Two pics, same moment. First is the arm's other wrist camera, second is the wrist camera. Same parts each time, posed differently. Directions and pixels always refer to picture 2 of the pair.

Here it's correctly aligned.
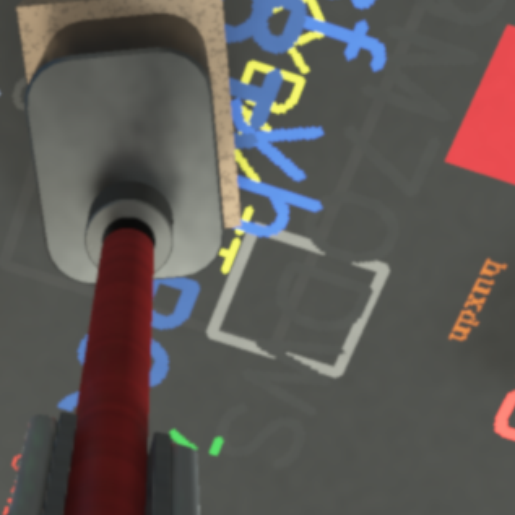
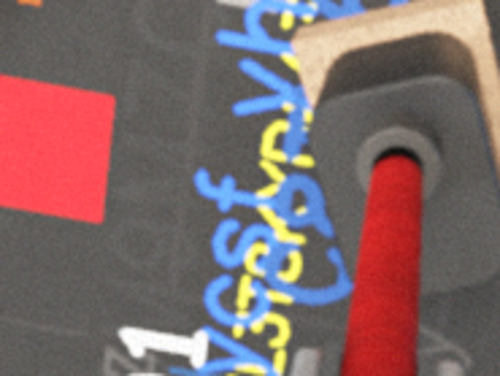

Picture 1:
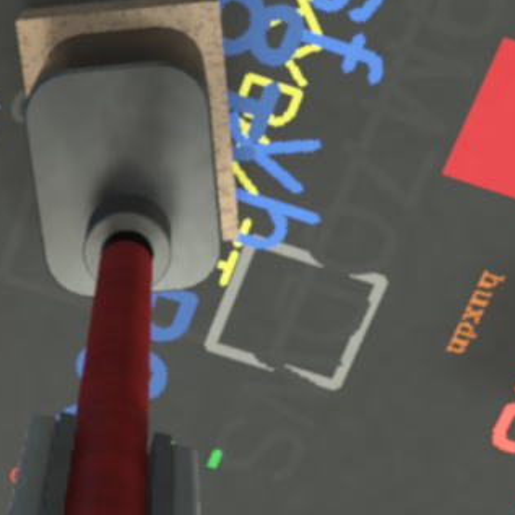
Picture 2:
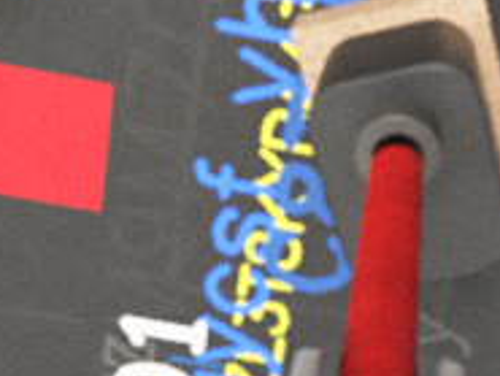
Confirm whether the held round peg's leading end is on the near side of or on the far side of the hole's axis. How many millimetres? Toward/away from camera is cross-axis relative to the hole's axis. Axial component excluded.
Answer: 0.0 mm
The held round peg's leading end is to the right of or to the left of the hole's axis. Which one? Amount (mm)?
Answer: Right, 0.1 mm
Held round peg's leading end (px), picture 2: [396, 169]
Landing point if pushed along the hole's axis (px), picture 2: [398, 157]
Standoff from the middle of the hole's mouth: 5.2 mm

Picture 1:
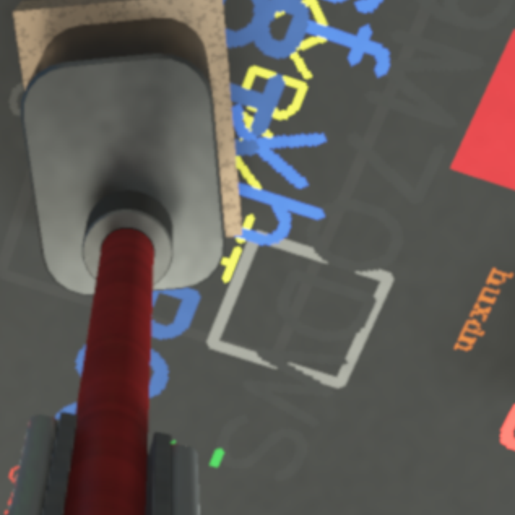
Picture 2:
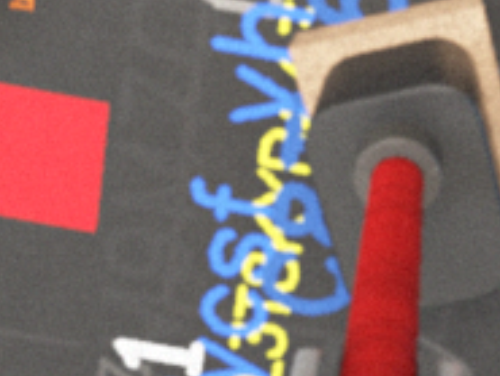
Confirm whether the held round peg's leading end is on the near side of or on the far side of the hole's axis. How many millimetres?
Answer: 0.0 mm
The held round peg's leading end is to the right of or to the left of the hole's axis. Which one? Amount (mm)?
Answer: 0.0 mm
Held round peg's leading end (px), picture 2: [397, 182]
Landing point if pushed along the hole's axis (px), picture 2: [397, 181]
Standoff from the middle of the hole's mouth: 0.4 mm

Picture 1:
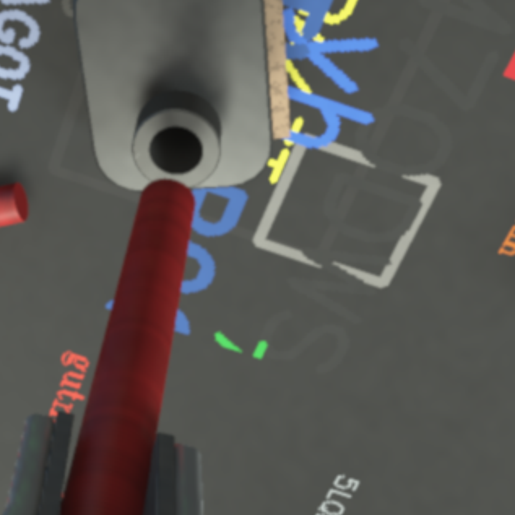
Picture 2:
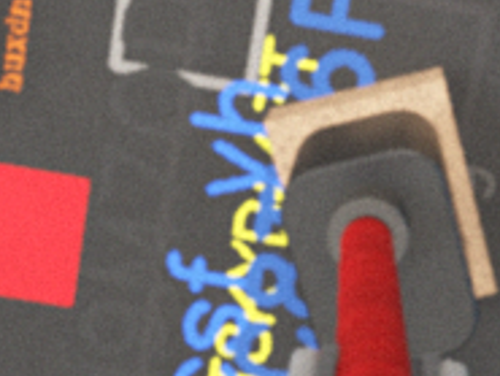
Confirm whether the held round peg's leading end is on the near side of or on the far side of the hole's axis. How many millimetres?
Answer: Near side, 4.6 mm
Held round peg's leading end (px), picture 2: [366, 243]
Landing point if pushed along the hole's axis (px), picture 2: [368, 218]
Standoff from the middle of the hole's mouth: 12.2 mm

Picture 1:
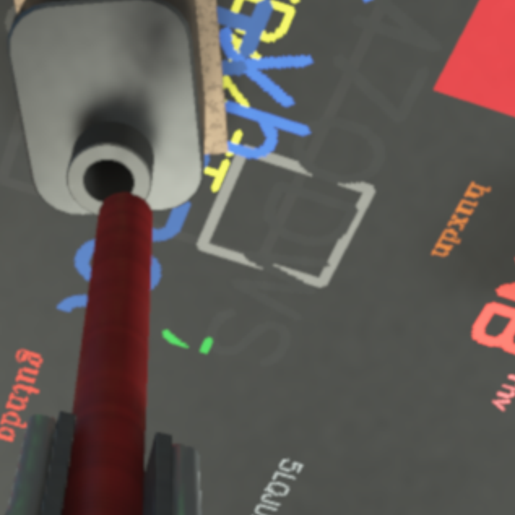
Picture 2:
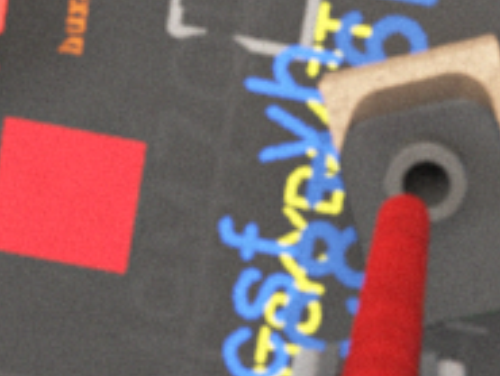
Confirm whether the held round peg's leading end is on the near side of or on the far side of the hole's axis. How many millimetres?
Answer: Far side, 2.5 mm
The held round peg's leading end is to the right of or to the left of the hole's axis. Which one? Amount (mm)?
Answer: Left, 4.4 mm
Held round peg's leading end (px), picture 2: [404, 220]
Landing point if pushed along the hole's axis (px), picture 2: [405, 195]
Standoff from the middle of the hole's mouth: 15.1 mm

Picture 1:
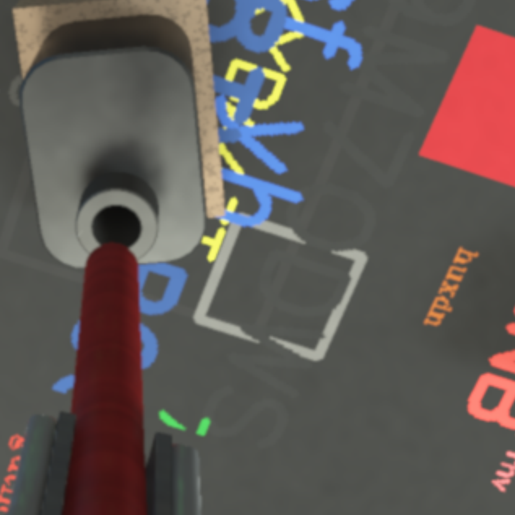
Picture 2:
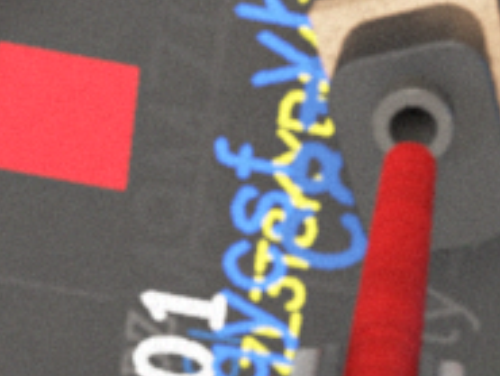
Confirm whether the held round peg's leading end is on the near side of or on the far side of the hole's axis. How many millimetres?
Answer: Far side, 0.1 mm
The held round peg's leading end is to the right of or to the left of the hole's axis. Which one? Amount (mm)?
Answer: Left, 0.1 mm
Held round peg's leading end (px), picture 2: [410, 166]
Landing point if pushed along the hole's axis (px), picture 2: [412, 128]
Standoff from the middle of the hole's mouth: 18.0 mm
